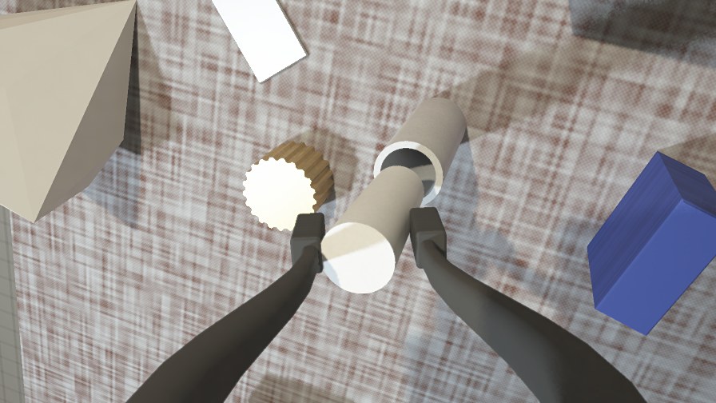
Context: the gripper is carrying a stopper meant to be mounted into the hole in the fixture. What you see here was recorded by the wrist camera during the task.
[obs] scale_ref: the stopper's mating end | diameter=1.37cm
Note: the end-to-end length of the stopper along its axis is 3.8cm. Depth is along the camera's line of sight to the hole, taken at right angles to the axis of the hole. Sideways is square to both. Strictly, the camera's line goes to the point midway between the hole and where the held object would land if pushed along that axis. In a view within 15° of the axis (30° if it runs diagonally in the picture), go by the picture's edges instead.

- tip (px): (398, 190)
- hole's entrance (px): (407, 175)
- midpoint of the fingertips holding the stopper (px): (367, 226)
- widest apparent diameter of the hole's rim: 57 px
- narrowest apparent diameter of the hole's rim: 52 px
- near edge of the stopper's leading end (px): (410, 169)
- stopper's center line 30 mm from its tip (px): (367, 240)
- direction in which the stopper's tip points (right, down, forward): [0.27, -0.35, 0.90]
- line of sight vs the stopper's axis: 23°
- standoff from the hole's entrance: 11 mm
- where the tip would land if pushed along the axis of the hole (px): (407, 174)
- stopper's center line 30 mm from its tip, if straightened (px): (365, 245)
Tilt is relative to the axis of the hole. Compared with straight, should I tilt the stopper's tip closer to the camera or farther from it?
Closer to the camera.
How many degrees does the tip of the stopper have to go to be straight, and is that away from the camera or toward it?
2°, toward the camera
